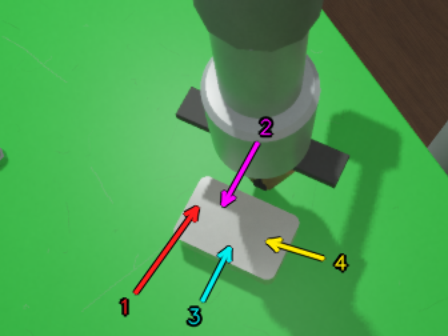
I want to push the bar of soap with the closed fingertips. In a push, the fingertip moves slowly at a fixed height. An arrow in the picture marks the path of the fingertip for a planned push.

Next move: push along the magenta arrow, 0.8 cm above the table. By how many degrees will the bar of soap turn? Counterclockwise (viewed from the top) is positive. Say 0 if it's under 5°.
12
